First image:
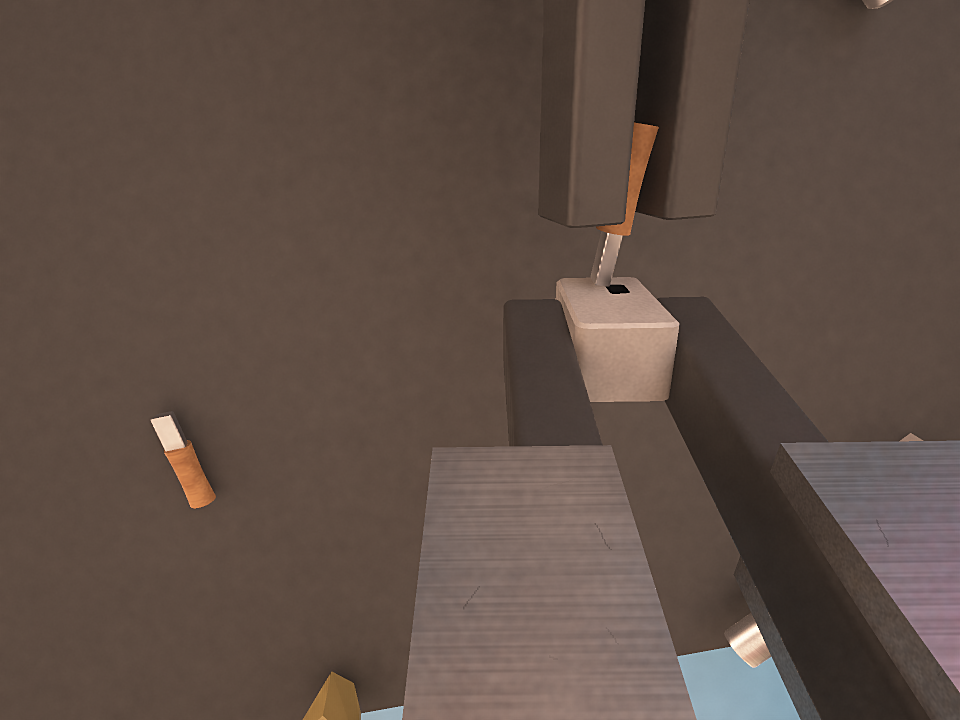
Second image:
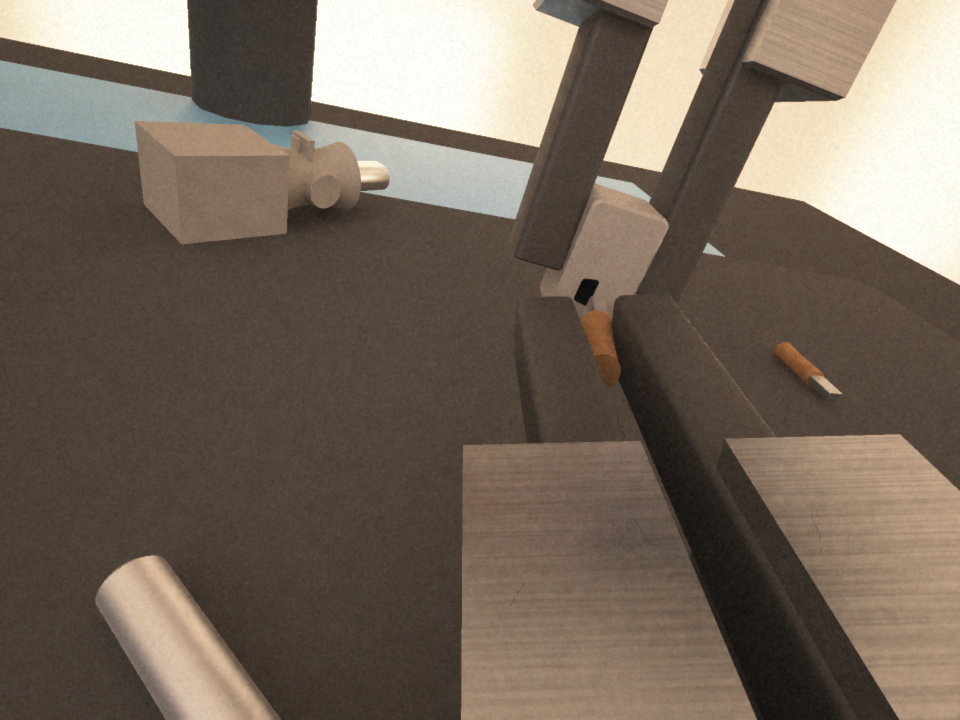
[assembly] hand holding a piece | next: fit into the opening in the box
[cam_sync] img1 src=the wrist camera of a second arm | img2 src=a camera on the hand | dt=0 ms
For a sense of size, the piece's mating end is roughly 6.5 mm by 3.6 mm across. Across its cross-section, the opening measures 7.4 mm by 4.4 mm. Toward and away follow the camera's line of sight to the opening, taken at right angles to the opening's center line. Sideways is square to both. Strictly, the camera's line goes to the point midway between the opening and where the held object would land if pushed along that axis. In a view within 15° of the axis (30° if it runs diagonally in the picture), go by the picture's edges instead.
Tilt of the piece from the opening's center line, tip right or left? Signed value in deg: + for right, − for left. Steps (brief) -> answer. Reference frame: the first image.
Tip at [599, 282]
30 mm back along its center line: [635, 139]
If it were straight, that would be at [610, 138]
The difference has a component of 25.2 px right
At about 5.11 px/mm, that's 25.2 / 5.11 = 4.9 mm
Its tail end leans asin(4.9 / 30) = 9° that way, so its tip points left
=> -9
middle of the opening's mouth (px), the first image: [617, 288]
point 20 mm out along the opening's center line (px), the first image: [625, 194]
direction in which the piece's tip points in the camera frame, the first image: [-0.15, 0.90, 0.41]
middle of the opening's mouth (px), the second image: [585, 291]
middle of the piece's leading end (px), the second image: [593, 307]
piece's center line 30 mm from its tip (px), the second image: [600, 364]
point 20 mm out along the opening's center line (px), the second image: [603, 330]
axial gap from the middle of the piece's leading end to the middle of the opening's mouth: 0.6 mm
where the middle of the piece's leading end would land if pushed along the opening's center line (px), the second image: [592, 305]
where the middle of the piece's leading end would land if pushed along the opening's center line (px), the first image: [599, 285]
